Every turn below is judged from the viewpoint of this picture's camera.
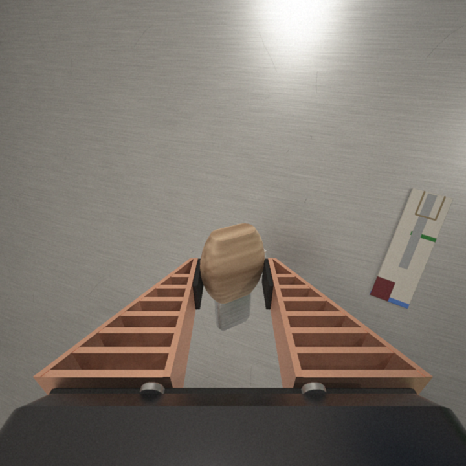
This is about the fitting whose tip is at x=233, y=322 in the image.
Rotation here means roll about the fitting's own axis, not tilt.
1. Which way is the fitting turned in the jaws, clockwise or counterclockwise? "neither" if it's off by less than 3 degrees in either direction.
Counterclockwise
